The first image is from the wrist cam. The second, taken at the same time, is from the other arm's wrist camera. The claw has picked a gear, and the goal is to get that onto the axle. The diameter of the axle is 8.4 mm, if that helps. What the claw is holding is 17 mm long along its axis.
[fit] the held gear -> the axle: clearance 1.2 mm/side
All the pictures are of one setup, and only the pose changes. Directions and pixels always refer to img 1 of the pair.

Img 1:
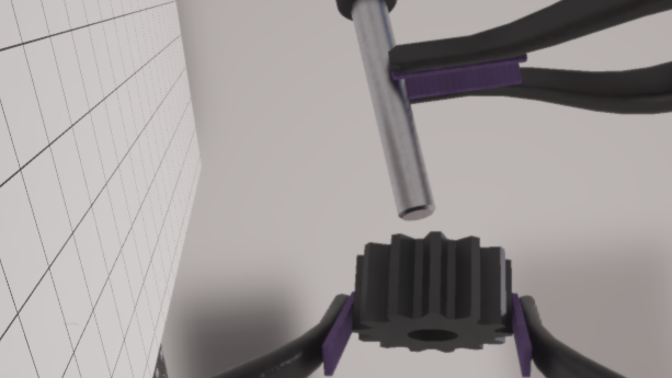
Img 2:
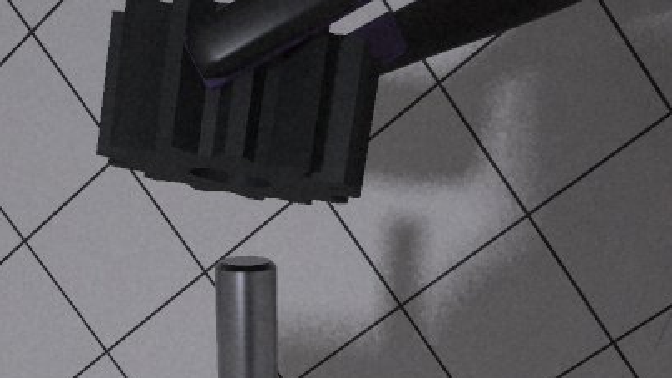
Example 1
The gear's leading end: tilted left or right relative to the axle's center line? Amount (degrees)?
Right, 13.8°

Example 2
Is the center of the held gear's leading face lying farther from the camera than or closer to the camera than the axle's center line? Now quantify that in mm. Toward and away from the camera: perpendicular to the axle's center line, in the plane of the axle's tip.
Farther, 1.8 mm

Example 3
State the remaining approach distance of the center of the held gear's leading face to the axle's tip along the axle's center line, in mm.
10.7 mm

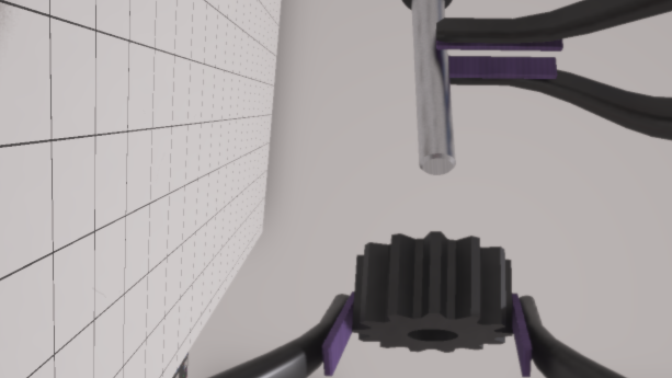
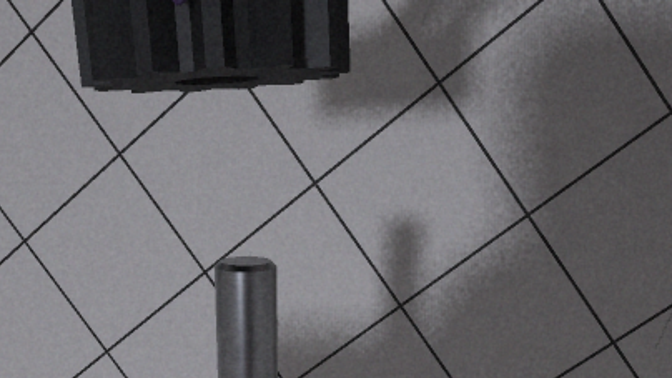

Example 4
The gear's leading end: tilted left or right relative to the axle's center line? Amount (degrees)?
Right, 4.1°

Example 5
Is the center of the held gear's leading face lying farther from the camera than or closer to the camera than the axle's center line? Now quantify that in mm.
Farther, 3.3 mm

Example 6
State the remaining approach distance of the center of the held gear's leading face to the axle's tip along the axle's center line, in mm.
22.2 mm

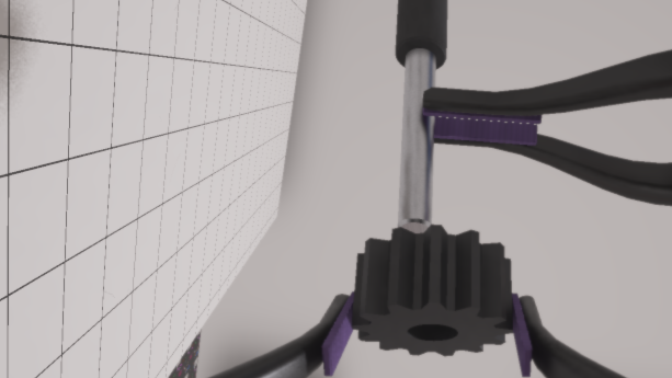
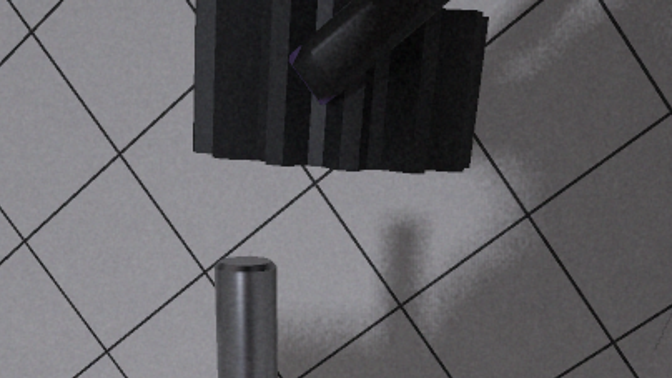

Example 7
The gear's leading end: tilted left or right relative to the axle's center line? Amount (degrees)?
Right, 0.2°

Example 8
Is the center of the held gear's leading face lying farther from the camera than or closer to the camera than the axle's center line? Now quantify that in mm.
Closer, 11.3 mm

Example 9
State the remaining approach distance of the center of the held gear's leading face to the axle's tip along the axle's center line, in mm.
13.4 mm

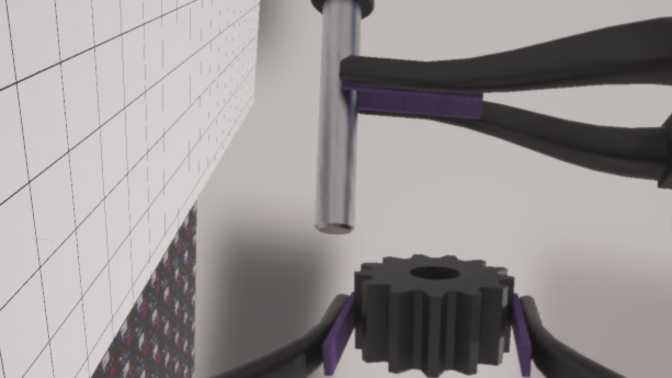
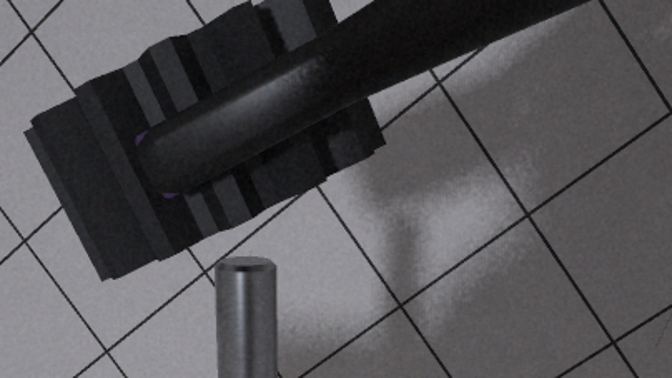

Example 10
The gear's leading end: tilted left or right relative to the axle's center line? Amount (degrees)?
Left, 0.9°

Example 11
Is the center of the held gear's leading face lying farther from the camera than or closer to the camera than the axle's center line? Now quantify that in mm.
Closer, 3.4 mm

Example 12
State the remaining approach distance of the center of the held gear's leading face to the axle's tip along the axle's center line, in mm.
9.0 mm
